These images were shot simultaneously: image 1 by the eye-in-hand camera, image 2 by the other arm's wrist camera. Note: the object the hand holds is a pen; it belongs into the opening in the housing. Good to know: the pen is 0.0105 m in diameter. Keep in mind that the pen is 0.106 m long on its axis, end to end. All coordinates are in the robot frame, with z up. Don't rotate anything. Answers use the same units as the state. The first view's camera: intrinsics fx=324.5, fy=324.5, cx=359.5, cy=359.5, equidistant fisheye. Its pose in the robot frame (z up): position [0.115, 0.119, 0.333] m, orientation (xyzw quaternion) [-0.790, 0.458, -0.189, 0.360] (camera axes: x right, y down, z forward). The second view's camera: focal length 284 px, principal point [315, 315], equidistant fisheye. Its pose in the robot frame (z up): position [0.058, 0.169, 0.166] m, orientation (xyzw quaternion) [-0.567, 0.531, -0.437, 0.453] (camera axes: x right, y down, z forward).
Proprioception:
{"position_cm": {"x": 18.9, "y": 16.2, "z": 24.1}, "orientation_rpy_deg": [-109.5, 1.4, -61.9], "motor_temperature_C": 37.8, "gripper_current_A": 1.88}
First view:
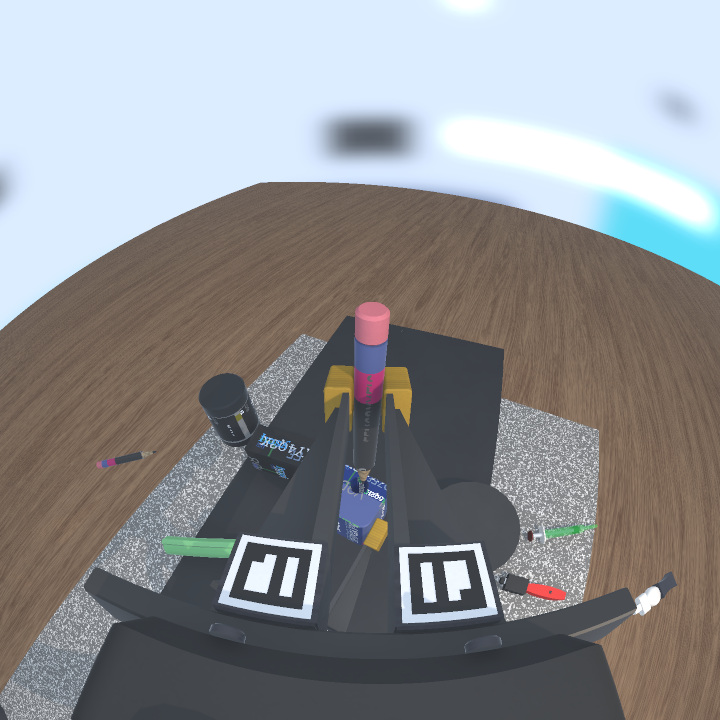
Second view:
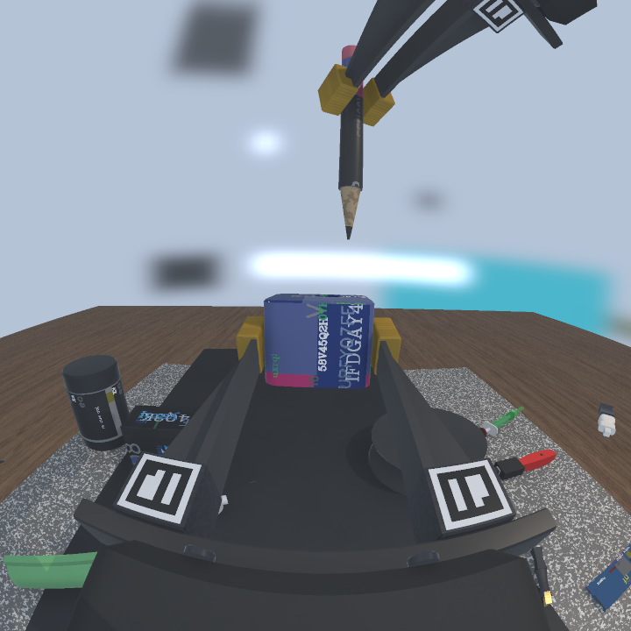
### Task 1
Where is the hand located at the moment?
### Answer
{"x": 18.9, "y": 16.2, "z": 24.1}
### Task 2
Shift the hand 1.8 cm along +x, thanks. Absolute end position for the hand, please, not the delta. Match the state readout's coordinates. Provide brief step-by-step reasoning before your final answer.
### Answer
Now at {"x": 18.9, "y": 16.2, "z": 24.1}
Move by {"x": 1.8, "y": 0.0, "z": 0.0}
x: 18.9 + 1.8 = 20.7
y: 16.2 + 0.0 = 16.2
z: 24.1 + 0.0 = 24.1
=> {"x": 20.7, "y": 16.2, "z": 24.1}
